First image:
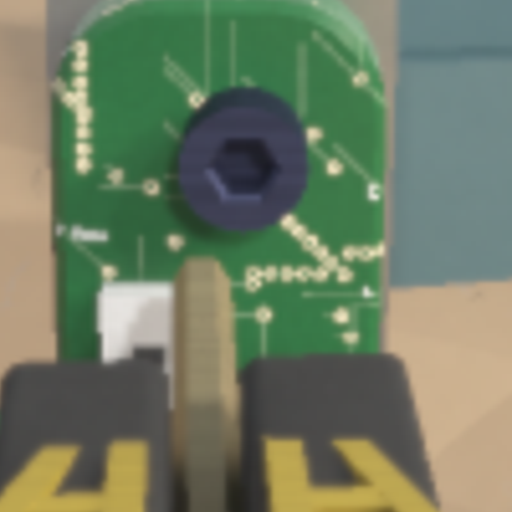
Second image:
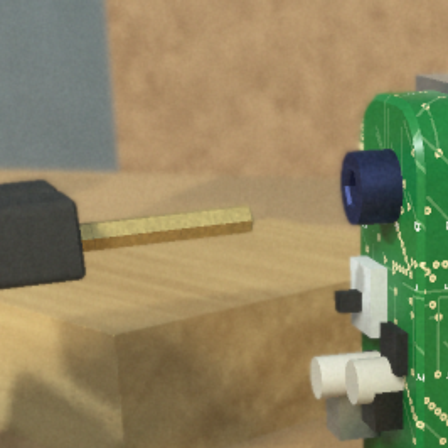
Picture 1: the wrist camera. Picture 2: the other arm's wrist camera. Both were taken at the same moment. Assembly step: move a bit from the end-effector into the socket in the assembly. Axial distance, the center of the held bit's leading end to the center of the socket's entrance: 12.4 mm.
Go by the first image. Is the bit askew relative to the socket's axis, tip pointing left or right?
Left
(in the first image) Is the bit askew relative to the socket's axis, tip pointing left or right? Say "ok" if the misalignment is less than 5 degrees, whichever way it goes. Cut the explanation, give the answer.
ok
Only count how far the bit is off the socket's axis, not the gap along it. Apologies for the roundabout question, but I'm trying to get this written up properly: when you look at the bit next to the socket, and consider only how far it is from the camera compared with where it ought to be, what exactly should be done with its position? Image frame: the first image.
Move it closer to the camera
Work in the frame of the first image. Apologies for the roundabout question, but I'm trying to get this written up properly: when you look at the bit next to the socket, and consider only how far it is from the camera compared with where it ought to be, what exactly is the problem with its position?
It's too far from the camera
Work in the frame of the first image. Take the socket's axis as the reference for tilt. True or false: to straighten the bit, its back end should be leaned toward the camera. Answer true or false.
true
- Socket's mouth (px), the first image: (243, 170)
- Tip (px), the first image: (201, 280)
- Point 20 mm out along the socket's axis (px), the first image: (239, 278)
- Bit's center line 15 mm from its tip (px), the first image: (204, 390)
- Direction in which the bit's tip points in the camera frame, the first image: [0.01, -0.39, 0.92]
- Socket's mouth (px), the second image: (350, 188)
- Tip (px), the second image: (249, 218)
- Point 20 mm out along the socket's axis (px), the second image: (192, 198)
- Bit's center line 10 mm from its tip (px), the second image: (171, 227)
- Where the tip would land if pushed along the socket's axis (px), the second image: (345, 211)
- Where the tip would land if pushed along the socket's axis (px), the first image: (207, 214)
